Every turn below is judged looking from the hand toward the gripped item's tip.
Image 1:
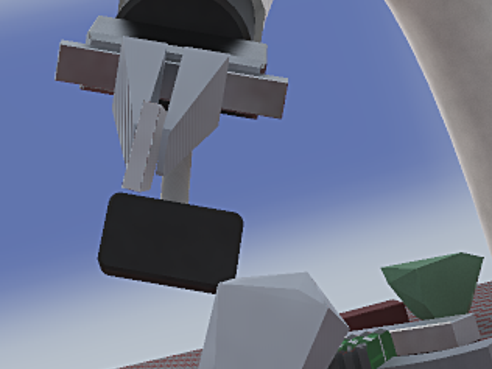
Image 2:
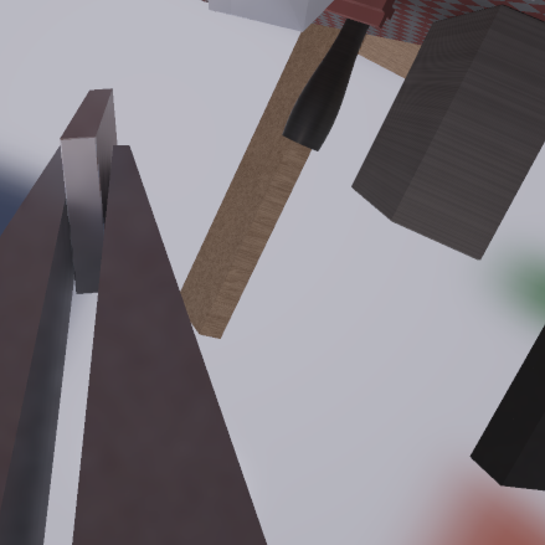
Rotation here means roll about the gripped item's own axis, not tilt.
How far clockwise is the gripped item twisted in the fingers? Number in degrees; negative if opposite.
-4
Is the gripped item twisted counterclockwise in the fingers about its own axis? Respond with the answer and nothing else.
yes
